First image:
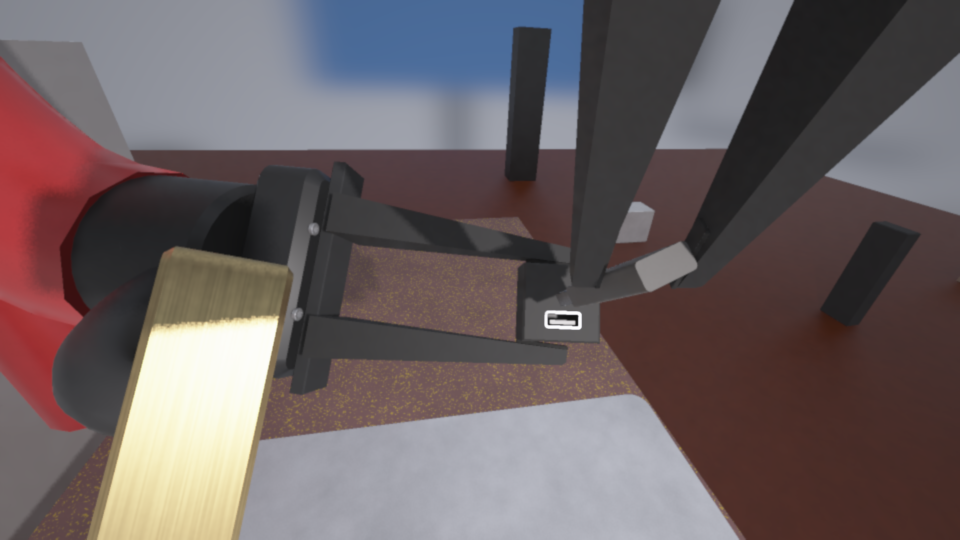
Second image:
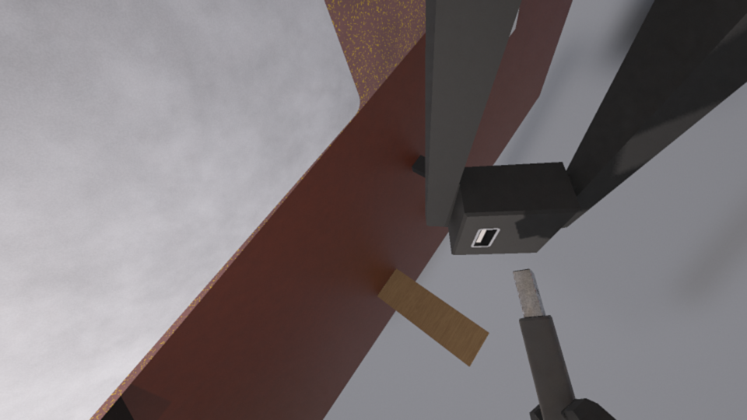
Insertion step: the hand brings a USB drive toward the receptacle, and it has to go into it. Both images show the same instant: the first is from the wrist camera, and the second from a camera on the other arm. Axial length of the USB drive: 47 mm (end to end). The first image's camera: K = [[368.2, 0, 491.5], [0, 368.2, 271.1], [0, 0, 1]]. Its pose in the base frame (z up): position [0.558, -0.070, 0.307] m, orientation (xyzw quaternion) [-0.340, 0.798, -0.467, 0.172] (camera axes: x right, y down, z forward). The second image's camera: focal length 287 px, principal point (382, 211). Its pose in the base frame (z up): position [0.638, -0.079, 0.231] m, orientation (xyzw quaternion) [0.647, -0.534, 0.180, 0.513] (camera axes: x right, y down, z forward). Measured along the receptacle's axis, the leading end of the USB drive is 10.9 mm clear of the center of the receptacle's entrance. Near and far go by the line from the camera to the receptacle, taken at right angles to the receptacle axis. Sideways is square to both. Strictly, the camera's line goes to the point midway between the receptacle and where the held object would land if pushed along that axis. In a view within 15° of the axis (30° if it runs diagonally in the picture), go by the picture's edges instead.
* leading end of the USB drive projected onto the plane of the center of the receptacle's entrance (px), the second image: (514, 237)

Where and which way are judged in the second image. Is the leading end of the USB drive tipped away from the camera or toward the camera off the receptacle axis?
toward

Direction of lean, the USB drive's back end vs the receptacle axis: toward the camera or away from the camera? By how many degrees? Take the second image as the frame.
10° away
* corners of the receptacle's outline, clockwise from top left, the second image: (480, 229), (497, 229), (488, 245), (473, 246)

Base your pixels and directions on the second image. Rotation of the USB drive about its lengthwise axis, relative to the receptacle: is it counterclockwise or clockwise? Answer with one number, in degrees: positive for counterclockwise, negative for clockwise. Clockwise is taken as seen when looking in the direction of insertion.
26
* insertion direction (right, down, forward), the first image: [-0.09, 0.13, 0.99]
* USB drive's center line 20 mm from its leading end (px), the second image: (544, 349)
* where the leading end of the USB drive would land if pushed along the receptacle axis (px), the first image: (563, 296)
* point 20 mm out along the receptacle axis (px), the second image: (497, 305)

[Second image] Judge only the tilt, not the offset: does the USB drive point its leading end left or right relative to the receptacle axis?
left

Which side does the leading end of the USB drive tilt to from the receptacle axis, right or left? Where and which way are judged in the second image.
left
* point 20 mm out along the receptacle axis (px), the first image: (581, 320)

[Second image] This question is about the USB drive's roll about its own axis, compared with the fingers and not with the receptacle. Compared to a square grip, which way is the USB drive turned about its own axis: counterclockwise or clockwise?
counterclockwise
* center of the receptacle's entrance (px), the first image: (563, 319)
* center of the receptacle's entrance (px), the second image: (484, 238)
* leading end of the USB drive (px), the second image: (523, 272)
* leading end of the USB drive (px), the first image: (572, 294)
